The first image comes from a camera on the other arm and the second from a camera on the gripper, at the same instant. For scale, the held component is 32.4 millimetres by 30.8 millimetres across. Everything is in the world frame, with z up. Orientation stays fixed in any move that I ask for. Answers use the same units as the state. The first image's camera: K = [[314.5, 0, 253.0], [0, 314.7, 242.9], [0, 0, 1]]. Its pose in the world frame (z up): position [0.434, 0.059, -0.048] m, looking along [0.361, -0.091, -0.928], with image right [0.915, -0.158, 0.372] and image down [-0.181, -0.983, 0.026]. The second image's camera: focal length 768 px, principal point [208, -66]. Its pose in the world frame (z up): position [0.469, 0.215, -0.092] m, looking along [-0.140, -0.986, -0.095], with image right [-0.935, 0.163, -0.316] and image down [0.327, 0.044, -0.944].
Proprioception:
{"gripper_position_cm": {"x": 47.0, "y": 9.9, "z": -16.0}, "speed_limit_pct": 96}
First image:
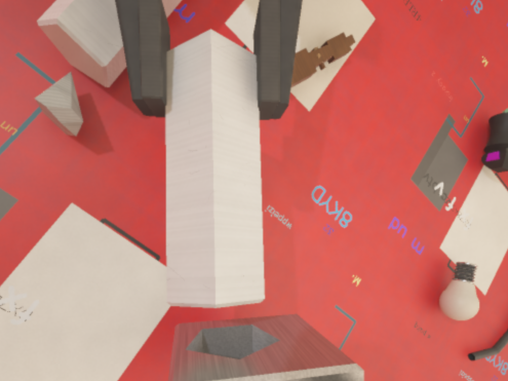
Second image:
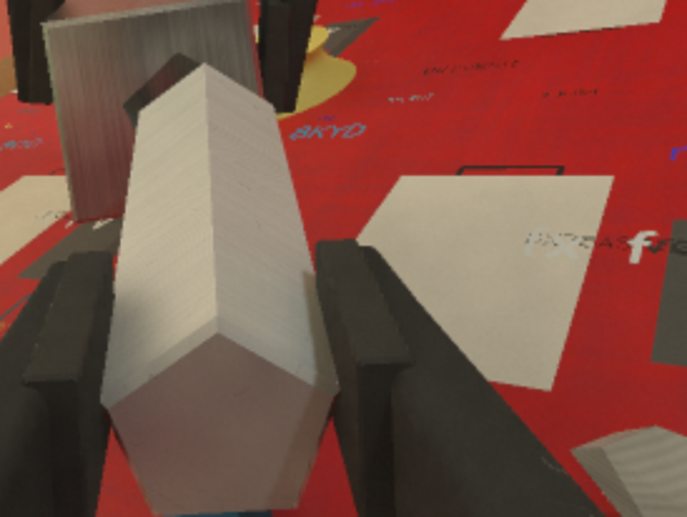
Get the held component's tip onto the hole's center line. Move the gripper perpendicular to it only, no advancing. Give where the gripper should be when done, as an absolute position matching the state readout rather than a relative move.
{"x": 47.5, "y": 9.8, "z": -16.0}
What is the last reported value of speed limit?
96%
